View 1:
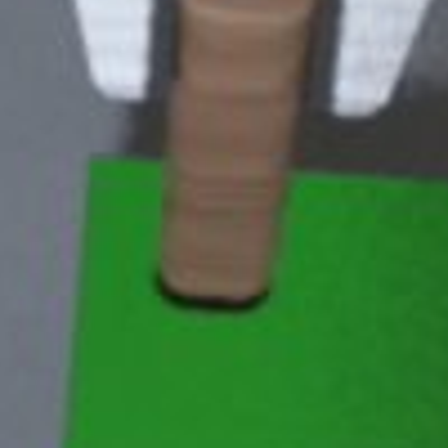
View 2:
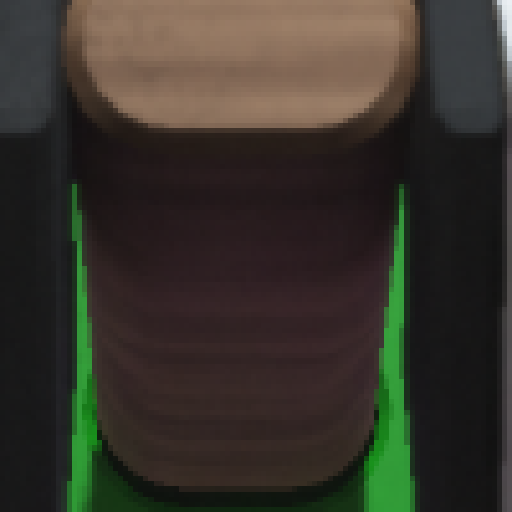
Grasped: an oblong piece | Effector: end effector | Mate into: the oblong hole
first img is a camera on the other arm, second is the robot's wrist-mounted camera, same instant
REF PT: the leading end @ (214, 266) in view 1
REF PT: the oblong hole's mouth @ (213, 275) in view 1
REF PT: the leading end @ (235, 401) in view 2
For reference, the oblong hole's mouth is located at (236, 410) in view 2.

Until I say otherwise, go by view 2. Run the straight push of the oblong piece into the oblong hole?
Yes. It's lined up and straight, so slide it straight in.
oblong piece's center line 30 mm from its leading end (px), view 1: (240, 49)
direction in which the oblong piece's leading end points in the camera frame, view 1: [-0.01, 0.53, 0.85]
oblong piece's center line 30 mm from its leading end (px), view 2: (240, 127)
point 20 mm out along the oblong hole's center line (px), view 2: (239, 243)
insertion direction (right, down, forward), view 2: [0.00, 0.48, 0.88]
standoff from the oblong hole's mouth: 1.3 mm
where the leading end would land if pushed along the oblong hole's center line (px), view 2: (235, 411)
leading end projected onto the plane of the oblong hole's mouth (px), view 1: (213, 275)
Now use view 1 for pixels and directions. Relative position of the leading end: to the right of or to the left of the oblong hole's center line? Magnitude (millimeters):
0.0 mm
